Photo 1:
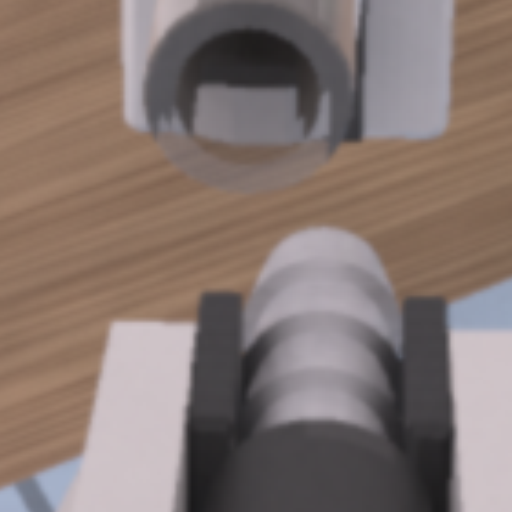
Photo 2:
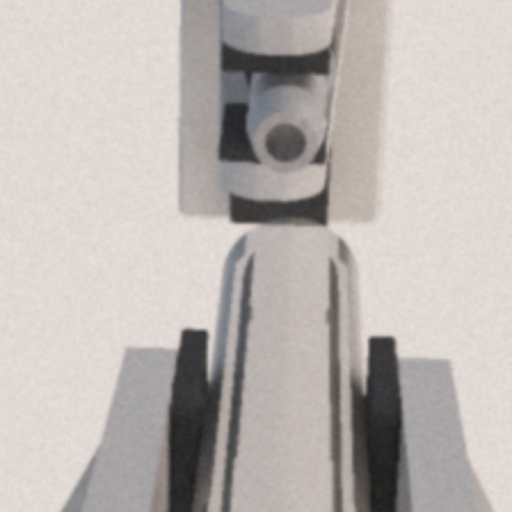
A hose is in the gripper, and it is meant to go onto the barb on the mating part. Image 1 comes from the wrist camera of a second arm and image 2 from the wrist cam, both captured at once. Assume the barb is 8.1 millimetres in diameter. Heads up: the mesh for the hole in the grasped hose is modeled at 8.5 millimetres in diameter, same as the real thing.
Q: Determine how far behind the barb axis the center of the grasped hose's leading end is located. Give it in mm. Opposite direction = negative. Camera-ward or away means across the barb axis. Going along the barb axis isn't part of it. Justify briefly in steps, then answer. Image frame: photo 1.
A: Photo 1: leading end at (248, 97), barb at (323, 284)
Photo 2: leading end at (290, 281), barb at (285, 143)
Let g be the gap along the axis, d the offset away from photo 1's camera, and s the offset to the right in photo 1
s ≈ -4.7 mm
In photo 1 it looks 10.7 mm out along the axis: 0.41 g - 0.91 d - 0.03 s = 10.7
In photo 2 it looks 1.1 mm across the axis (right is positive): -1.0 d - 0.05 s = 1.1
Solving: g = 23.8 mm, d = -0.9 mm
So: -0.9
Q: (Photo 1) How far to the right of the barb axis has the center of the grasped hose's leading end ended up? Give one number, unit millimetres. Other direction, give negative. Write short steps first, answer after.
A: Leading end at (248, 97), barb at (323, 284)
Gap along the axis ≈ 23.9 mm
Pushed straight on, it lands at (233, 263)
Its miss has a component of 91.4 px to the left
Scale that way ≈ 19.49 px/mm
Offset = 91.4 / 19.49 = 4.7 mm
So: -4.7
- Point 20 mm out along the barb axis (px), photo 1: (327, 140)
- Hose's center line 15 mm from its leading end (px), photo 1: (255, 11)
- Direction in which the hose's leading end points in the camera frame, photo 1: [-0.03, 0.42, -0.90]
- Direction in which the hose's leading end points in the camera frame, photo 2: [0.03, -0.43, 0.90]
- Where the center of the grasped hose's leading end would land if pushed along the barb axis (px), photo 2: (294, 187)
